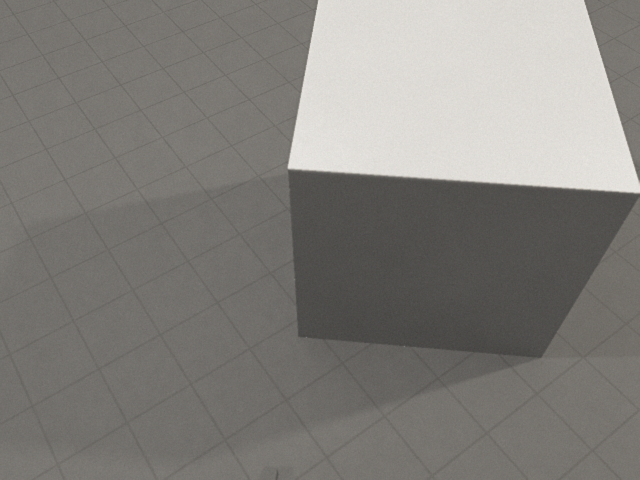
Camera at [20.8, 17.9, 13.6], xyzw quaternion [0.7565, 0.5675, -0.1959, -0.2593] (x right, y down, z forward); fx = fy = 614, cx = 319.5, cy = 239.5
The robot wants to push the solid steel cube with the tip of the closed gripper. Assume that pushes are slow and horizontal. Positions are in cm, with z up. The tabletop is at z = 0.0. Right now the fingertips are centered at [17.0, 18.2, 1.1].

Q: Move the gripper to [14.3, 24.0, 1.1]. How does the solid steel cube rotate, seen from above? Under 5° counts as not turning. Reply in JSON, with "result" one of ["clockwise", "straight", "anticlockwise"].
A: {"result": "anticlockwise"}

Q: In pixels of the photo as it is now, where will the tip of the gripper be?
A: [488, 295]

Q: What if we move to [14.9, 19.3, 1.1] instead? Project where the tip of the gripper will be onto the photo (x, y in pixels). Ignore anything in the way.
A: [307, 369]

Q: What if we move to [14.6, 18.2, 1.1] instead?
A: [252, 369]
